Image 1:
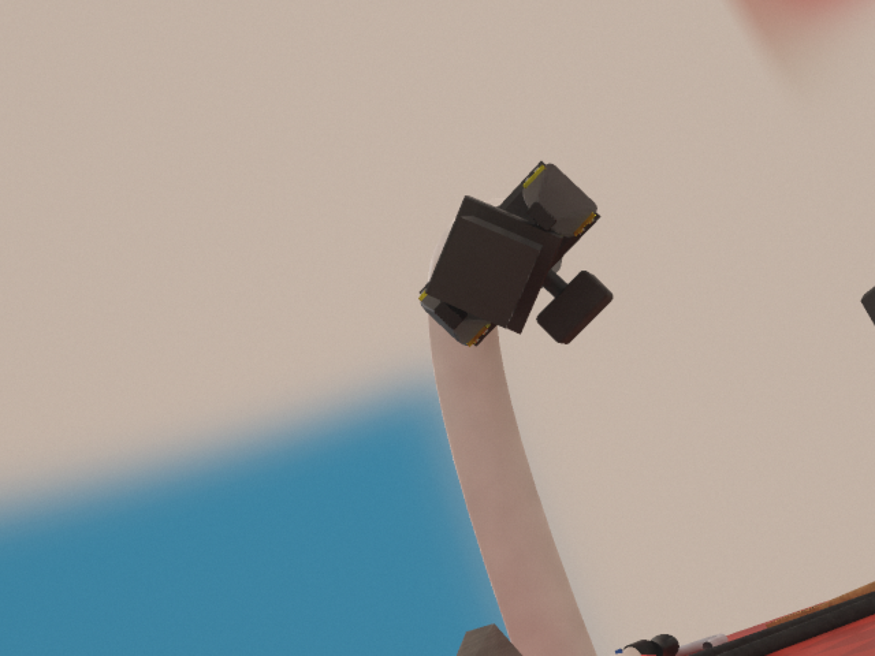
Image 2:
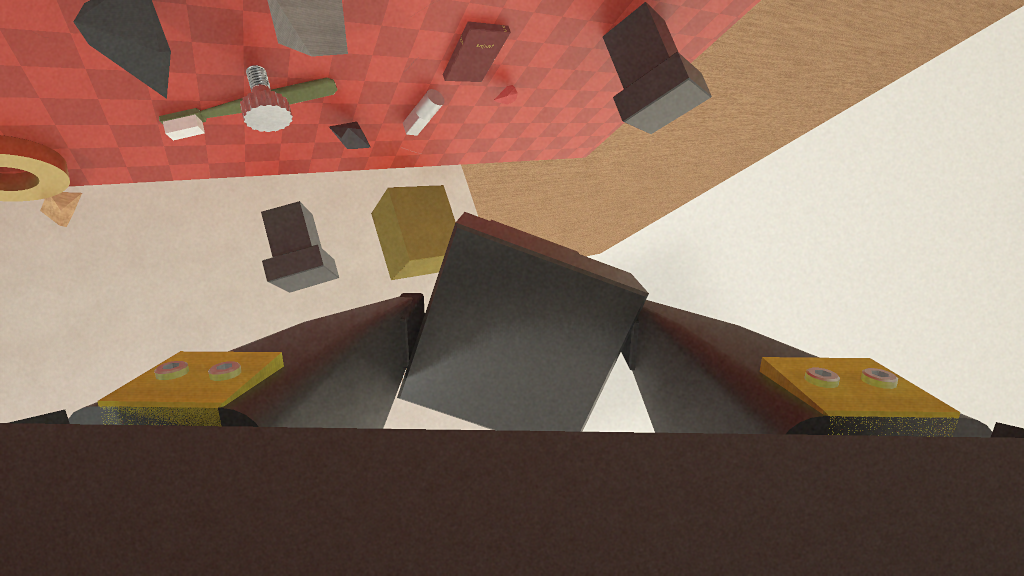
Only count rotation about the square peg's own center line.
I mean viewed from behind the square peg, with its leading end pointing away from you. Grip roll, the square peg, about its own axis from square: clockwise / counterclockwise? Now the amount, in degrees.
clockwise, 20°

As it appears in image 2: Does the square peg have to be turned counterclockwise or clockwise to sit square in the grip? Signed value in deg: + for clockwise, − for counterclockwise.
-20

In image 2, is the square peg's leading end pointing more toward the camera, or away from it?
away

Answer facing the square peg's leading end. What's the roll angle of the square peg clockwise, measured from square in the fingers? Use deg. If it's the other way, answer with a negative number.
-20
